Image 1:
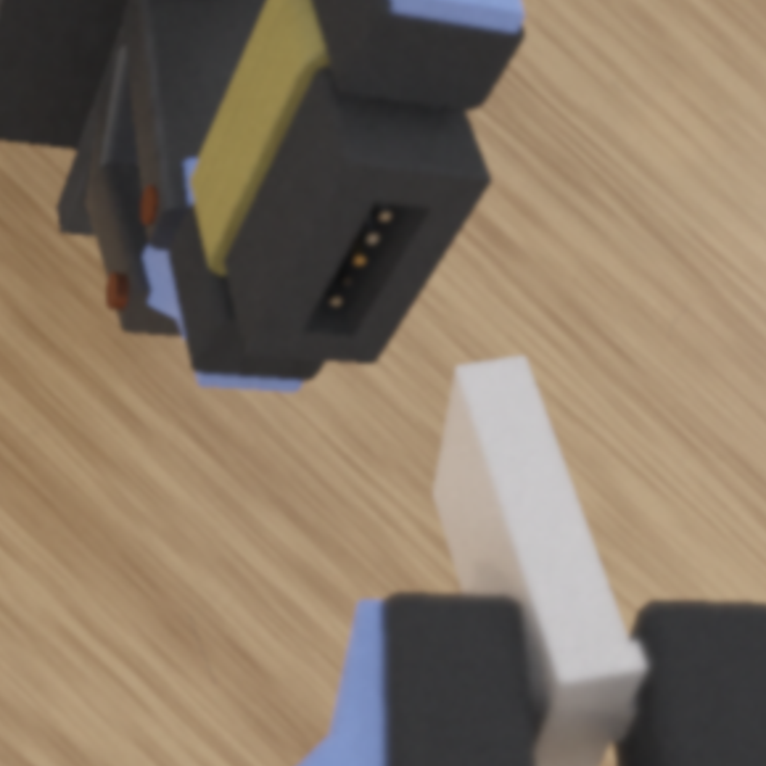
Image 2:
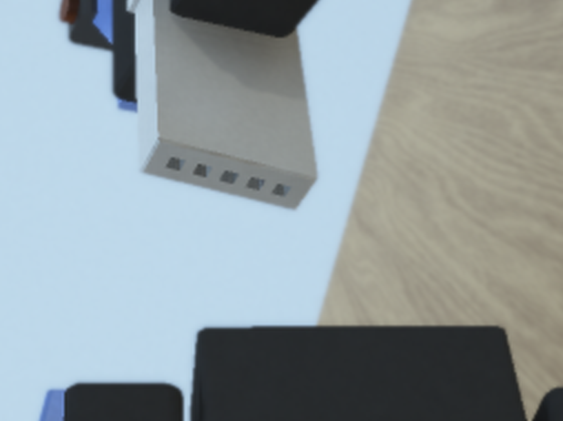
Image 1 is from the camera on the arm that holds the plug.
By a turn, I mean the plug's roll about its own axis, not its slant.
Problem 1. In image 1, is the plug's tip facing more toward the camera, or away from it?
away
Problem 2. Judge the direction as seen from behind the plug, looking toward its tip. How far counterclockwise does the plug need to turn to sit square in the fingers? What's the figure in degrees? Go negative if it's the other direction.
1
